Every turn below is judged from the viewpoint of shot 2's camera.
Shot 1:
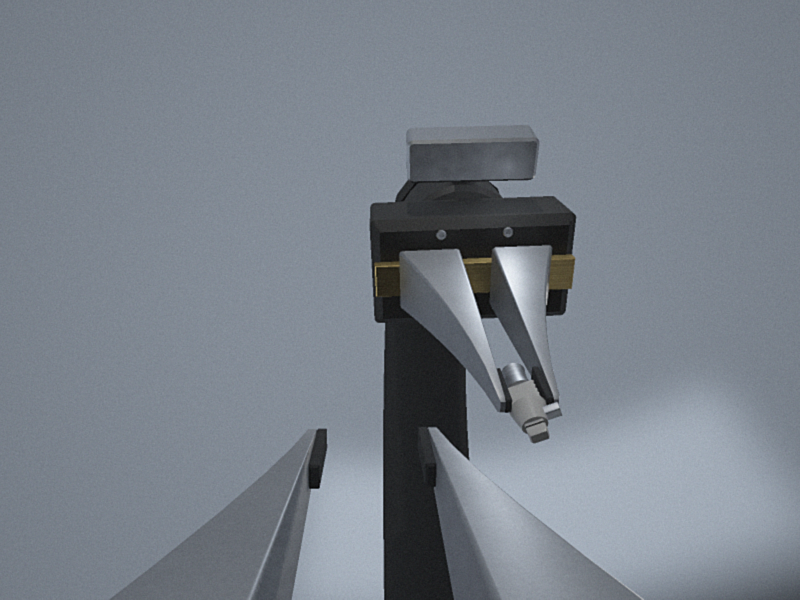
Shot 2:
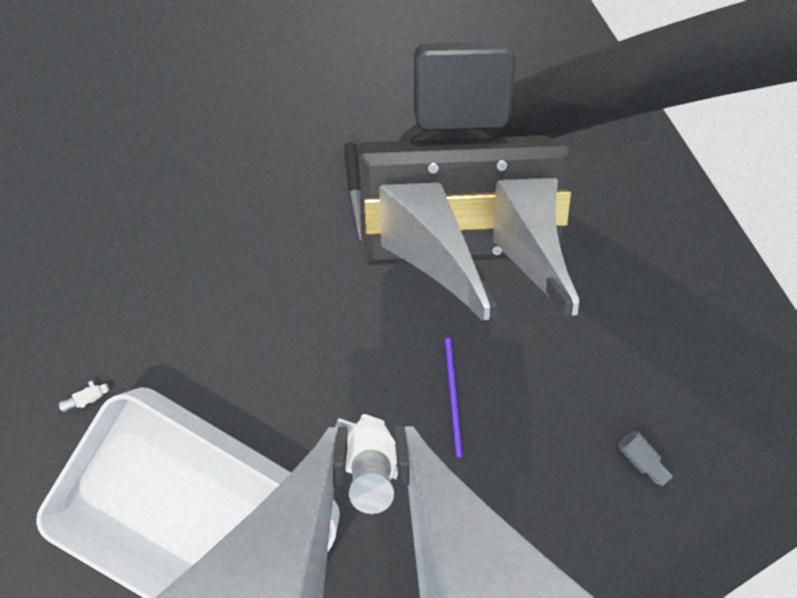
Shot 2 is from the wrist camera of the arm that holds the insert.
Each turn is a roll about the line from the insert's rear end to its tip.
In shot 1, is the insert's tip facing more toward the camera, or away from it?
toward
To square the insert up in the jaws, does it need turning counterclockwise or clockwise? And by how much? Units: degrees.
20.2 deg counterclockwise
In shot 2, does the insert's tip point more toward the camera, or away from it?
away
